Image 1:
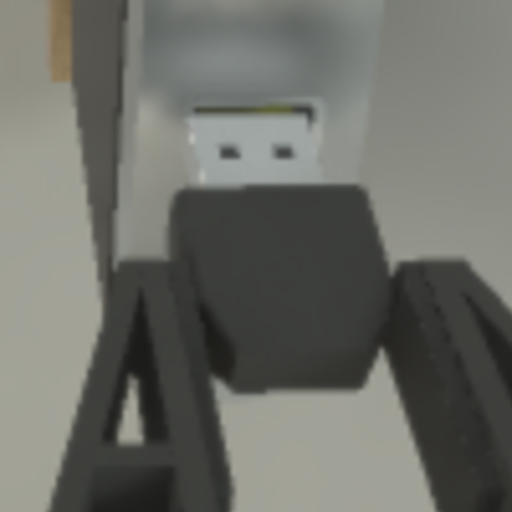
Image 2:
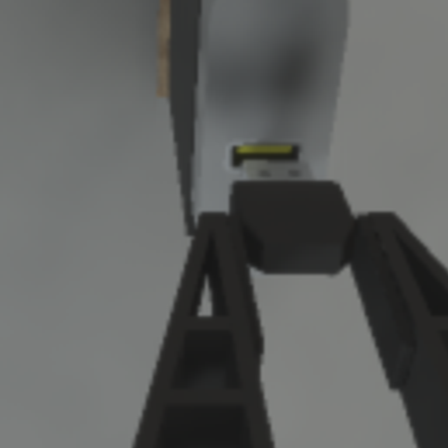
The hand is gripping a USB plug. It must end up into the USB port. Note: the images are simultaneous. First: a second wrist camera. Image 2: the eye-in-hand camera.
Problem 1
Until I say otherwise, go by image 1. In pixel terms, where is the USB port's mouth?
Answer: (251, 127)
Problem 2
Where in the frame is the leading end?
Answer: (244, 130)
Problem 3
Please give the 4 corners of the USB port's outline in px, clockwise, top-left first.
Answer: (191, 107), (315, 104), (310, 146), (188, 148)
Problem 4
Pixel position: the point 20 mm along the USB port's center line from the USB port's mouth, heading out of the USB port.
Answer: (284, 243)
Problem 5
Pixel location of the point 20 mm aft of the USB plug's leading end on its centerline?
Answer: (278, 275)
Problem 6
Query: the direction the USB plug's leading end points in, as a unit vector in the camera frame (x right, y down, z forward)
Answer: [-0.03, -0.72, 0.69]
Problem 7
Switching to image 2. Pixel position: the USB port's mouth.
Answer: (265, 155)
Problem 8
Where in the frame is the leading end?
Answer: (273, 171)
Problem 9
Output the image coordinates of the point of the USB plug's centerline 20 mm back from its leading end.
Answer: (290, 223)
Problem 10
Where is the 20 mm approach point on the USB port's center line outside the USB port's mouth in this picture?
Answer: (282, 222)
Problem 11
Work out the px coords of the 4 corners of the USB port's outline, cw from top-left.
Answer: (231, 145), (300, 143), (297, 166), (230, 167)
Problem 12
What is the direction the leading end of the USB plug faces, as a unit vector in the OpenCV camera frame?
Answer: [0.03, -0.46, 0.88]
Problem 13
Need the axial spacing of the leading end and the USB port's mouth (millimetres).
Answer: 2.9
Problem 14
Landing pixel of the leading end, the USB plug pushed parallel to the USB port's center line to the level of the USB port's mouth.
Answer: (271, 162)
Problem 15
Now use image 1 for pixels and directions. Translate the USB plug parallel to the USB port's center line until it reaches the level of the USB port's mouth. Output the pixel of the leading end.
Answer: (239, 114)
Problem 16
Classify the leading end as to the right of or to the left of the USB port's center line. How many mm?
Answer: 0.8 mm left
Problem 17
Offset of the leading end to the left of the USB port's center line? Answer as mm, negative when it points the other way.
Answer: 0.8
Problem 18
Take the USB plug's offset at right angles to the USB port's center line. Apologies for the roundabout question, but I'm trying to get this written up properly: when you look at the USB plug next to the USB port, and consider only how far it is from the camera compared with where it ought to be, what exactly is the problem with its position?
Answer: It's too close to the camera
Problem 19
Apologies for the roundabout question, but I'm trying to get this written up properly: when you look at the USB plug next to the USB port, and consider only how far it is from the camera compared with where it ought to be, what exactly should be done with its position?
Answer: Move it farther from the camera
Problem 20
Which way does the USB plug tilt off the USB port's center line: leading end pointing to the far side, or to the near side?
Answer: near side
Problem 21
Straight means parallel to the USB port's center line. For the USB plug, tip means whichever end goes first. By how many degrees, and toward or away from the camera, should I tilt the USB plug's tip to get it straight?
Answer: 10 degrees, away from the camera.
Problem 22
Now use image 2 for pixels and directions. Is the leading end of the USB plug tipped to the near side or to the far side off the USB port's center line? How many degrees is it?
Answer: 10° to the far side
